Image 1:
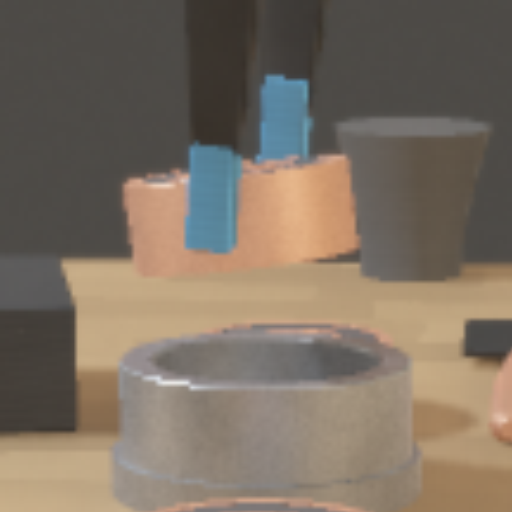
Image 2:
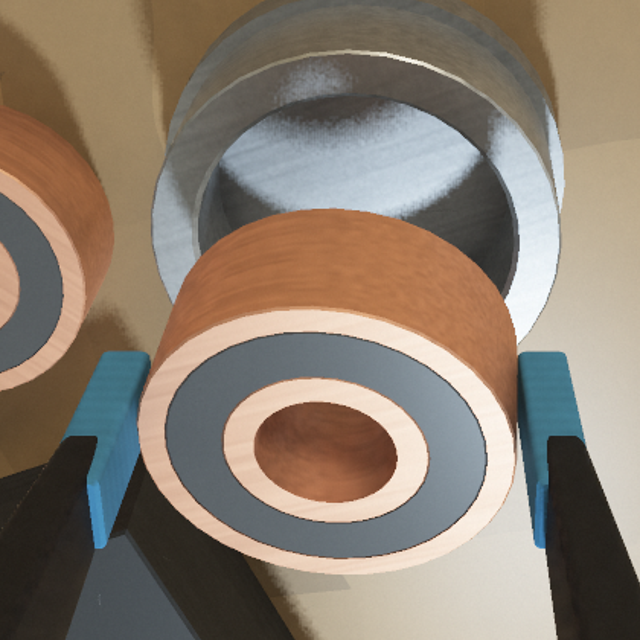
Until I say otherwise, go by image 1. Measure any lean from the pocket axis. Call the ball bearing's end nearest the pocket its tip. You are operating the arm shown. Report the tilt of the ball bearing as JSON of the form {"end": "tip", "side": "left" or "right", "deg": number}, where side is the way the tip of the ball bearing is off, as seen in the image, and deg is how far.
{"end": "tip", "side": "right", "deg": 7}

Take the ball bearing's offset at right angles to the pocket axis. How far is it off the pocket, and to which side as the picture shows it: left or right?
4.1 mm to the left

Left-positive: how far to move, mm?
-4.1 mm

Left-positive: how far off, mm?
4.1 mm

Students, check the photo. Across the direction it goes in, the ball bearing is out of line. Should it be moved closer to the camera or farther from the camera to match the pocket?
Closer

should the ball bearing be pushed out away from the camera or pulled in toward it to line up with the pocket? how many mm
pulled in toward the camera, 1.3 mm

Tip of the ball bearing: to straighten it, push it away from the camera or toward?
Away
